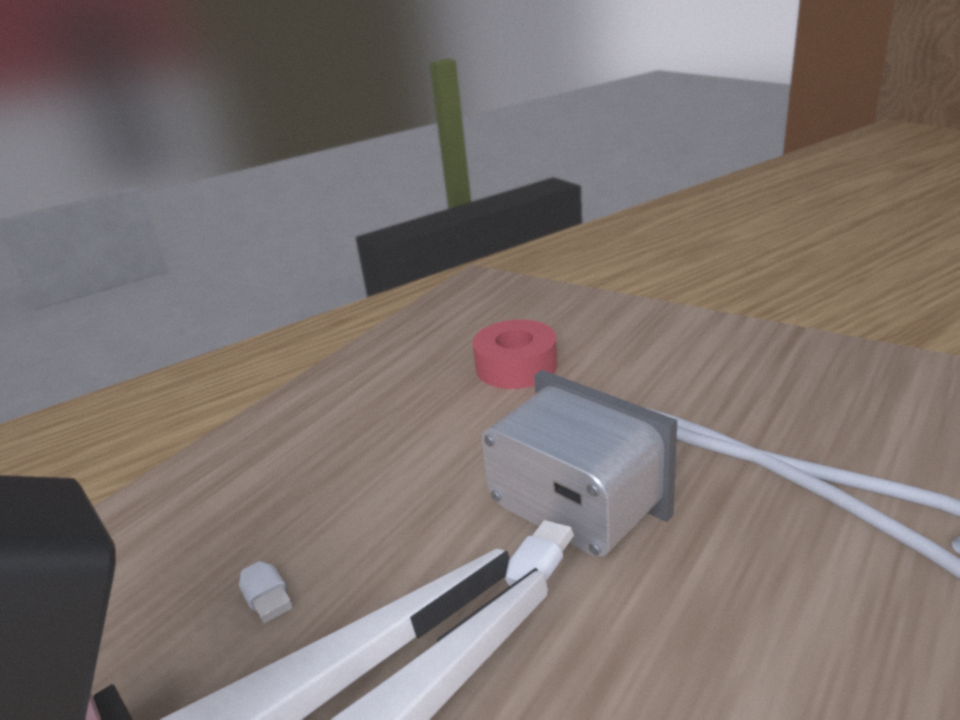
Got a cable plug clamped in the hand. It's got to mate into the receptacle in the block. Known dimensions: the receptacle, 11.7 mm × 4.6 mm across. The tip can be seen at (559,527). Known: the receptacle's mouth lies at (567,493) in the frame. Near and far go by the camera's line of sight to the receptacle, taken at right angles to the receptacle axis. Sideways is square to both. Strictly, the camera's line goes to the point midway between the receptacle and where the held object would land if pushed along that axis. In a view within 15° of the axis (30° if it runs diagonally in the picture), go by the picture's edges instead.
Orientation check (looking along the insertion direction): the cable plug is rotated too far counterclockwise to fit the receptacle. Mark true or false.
True
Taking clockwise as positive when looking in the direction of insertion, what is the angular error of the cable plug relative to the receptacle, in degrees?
-11.7°
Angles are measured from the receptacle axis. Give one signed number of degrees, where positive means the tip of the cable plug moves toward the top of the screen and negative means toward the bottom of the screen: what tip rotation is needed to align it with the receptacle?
-9.6
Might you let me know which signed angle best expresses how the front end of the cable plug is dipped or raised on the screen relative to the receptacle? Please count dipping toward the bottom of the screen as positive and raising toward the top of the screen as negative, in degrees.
-9.6°
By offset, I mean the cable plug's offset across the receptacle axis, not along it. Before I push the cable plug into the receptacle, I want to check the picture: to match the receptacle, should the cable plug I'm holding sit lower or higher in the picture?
higher
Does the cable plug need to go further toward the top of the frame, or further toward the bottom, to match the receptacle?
Further toward the top
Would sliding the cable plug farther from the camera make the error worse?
No
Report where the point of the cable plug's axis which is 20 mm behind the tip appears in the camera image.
(527,570)
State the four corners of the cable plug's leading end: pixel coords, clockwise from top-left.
(543,519), (570,526), (574,535), (547,528)
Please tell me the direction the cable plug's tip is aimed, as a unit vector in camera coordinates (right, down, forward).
[0.57, -0.56, 0.60]
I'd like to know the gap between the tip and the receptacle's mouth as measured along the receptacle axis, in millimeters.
13.6 mm
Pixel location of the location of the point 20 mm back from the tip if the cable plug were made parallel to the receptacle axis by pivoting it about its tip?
(520,562)
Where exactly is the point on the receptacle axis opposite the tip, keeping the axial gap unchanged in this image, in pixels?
(543,514)
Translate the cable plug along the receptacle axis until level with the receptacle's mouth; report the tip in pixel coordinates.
(582,505)
